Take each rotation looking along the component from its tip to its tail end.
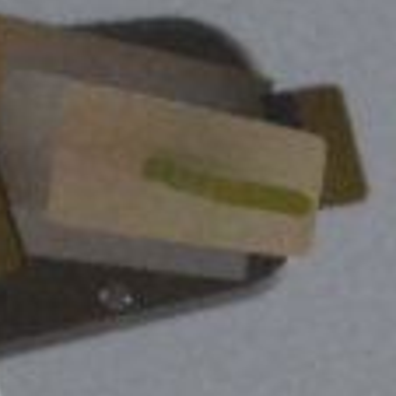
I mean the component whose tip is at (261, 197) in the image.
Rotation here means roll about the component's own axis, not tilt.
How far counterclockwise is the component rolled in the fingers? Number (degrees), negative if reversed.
-20
